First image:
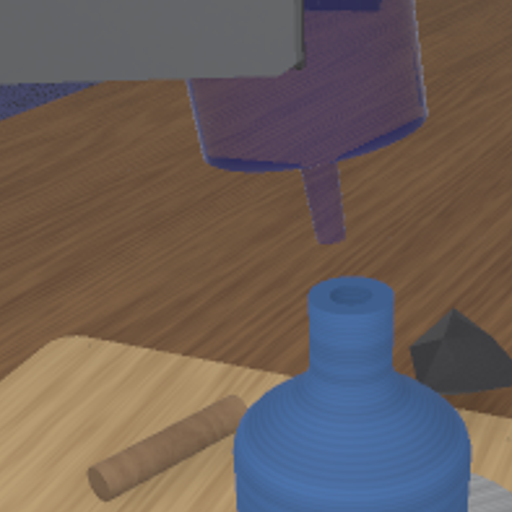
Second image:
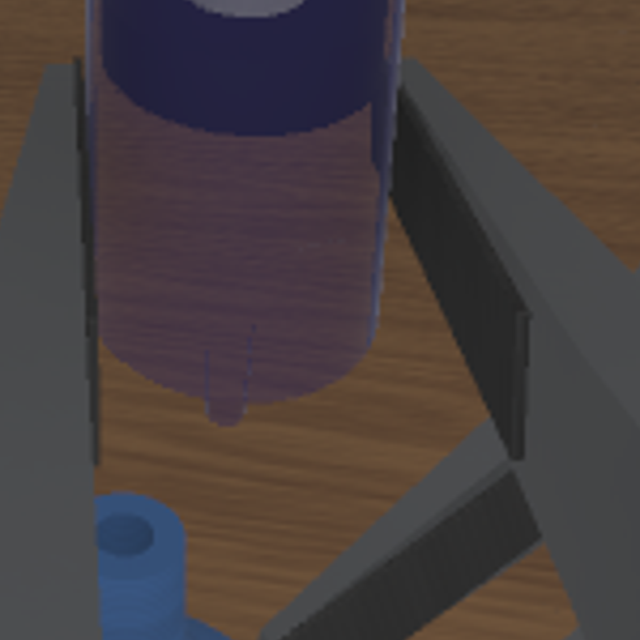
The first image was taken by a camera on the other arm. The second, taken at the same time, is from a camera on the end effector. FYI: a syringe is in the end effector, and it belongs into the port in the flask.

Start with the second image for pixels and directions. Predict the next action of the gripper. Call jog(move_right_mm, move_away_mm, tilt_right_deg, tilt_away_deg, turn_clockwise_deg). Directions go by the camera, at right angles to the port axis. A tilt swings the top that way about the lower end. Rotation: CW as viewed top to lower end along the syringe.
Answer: jog(-8.5, -1.2, -2, 9, 0)
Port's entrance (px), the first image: [350, 295]
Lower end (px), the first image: [331, 238]
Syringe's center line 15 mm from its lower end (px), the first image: [308, 102]
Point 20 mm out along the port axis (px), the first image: [350, 133]
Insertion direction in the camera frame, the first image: [0.05, 0.86, 0.50]
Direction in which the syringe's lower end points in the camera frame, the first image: [0.20, 0.87, 0.45]
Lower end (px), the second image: [224, 411]
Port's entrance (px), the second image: [123, 534]
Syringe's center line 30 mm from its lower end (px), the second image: [238, 100]
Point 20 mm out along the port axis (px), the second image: [121, 318]
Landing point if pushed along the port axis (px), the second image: [224, 529]
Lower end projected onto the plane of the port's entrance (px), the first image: [332, 327]
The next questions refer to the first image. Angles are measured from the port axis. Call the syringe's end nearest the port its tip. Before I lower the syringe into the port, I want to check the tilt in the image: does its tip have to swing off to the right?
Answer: No
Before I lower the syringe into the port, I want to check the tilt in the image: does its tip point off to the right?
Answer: Yes
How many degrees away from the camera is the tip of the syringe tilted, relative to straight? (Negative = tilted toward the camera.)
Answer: -2°
